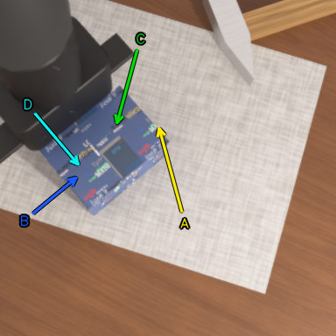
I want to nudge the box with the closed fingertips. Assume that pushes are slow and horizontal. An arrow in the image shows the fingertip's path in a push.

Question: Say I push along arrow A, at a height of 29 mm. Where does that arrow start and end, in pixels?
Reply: From (181, 211) to (159, 128)

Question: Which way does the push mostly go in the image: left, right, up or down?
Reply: up

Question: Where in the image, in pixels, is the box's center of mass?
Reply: (106, 153)

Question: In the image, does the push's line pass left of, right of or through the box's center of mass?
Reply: Right of it

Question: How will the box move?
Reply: It slides, and turns counterclockwise by about 30° (seen from above).
